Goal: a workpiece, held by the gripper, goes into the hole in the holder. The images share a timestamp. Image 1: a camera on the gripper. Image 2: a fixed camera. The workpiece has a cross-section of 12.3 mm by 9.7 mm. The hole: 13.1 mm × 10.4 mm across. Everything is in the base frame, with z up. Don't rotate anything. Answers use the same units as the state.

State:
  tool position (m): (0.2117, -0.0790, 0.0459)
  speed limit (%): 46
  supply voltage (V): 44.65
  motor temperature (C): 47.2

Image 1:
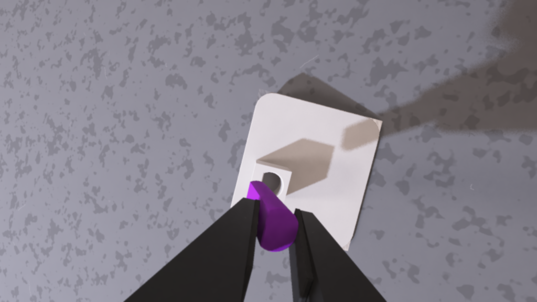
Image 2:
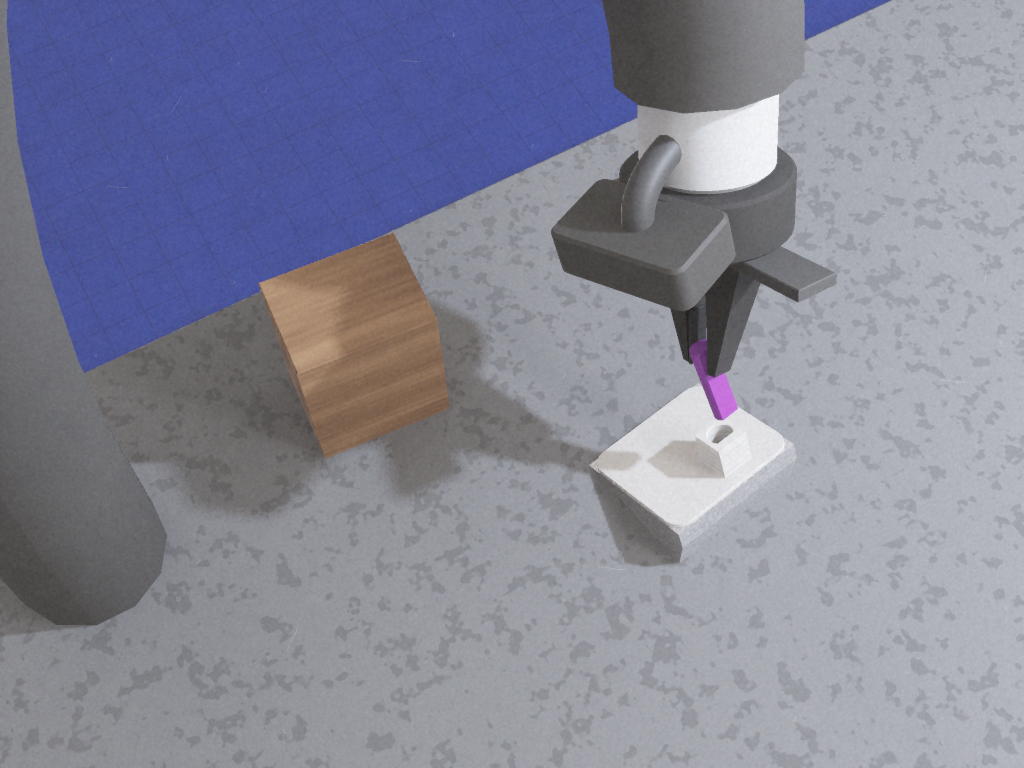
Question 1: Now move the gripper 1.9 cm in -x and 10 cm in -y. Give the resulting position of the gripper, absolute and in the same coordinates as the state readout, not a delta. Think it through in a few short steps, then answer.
Now at (0.2117, -0.0790, 0.0459)
Move by (-0.0190, -0.1000, 0.0000)
x: 0.2117 - 0.0190 = 0.1927
y: -0.0790 - 0.1000 = -0.1790
z: 0.0459 + 0.0000 = 0.0459
Answer: (0.1927, -0.1790, 0.0459)
